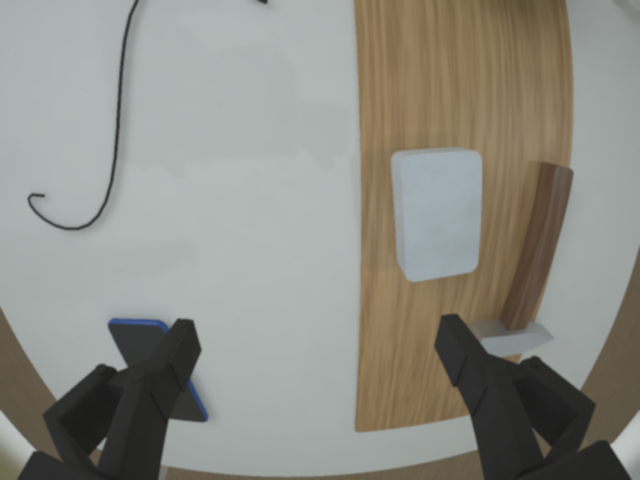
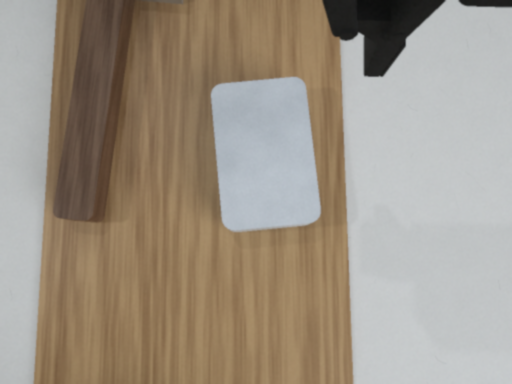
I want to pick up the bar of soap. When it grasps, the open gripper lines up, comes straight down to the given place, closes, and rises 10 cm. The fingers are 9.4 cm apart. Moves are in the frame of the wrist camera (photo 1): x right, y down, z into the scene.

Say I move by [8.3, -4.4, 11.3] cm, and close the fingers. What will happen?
It's held firmly, and lifts cleanly.

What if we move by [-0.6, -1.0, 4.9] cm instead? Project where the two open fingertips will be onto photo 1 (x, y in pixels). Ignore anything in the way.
[220, 291] and [394, 288]

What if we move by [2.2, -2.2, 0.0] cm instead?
[250, 281] and [488, 274]

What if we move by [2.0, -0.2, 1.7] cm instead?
[254, 323] and [462, 314]

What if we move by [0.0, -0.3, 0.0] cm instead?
[197, 327] and [437, 323]
